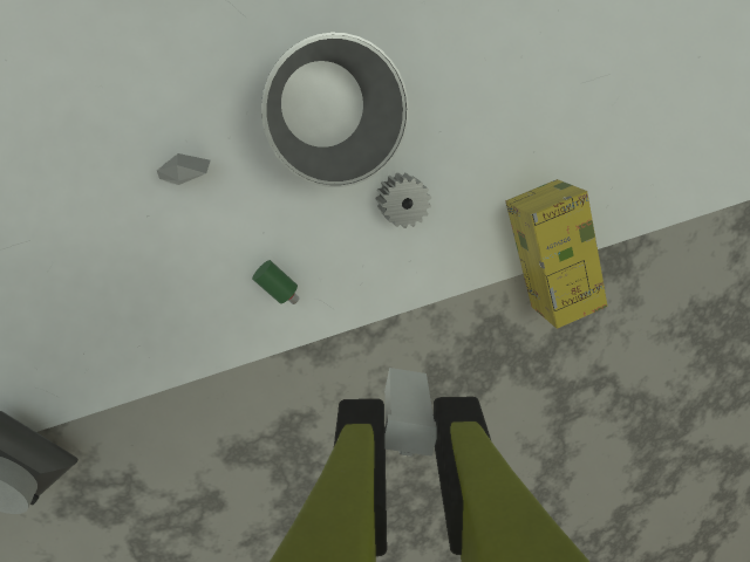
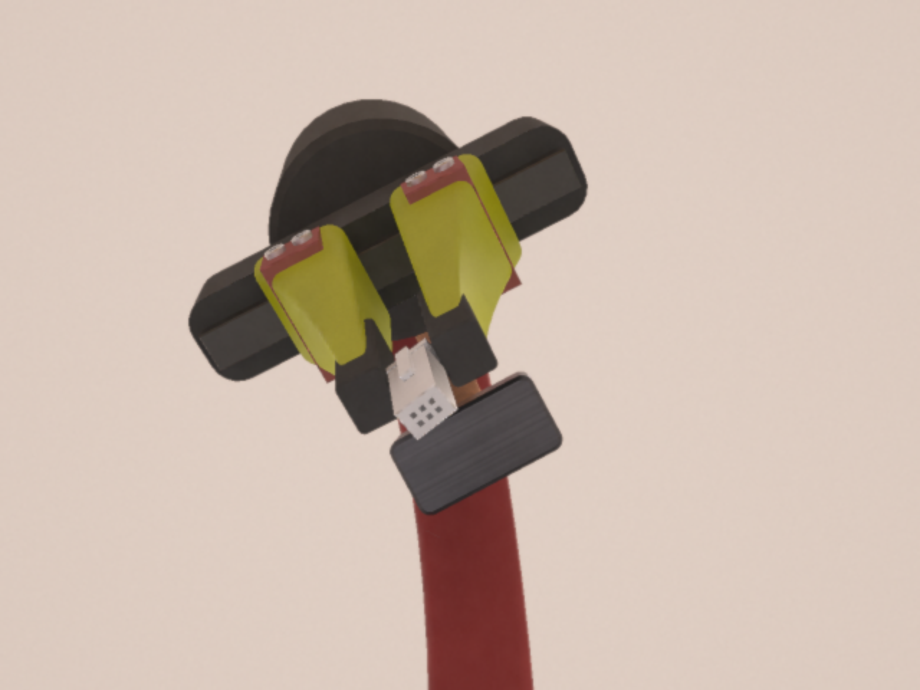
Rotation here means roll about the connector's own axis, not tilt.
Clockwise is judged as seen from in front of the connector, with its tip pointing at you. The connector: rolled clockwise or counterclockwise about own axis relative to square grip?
counterclockwise
